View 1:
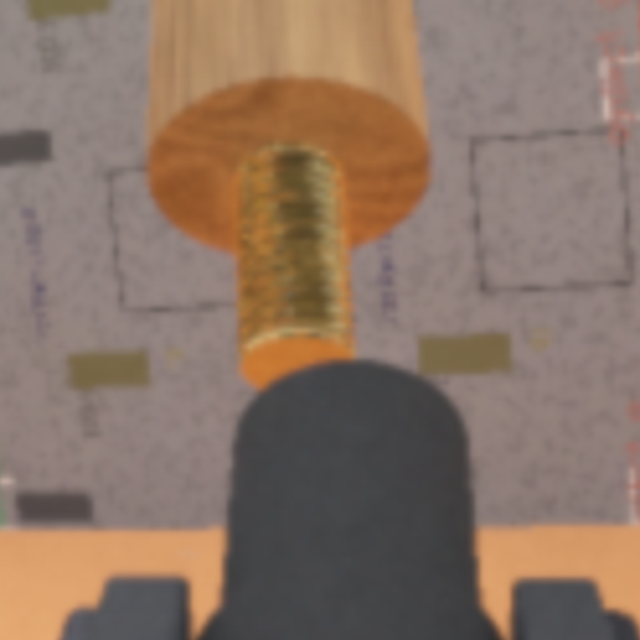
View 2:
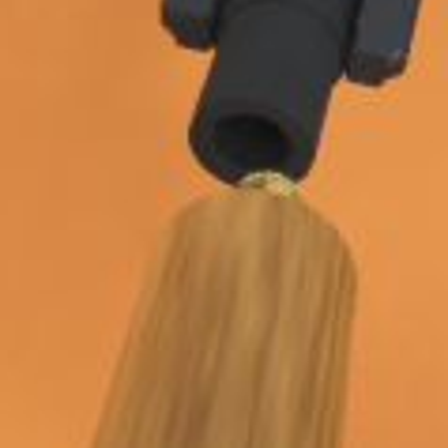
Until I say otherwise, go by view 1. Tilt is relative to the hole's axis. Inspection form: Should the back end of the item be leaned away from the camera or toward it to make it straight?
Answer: The back end should be leaned 18° away from the camera.
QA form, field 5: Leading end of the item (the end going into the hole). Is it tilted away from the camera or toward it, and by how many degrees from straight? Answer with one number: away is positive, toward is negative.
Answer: 18°
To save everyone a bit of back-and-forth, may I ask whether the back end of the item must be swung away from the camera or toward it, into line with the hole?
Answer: Away
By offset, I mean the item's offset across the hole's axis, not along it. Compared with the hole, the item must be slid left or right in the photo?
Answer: Right
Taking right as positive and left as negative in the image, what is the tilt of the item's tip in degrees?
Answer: 4°
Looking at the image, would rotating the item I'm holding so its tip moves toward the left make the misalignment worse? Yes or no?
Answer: No
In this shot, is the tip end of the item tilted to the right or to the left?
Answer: It's tilted to the right.
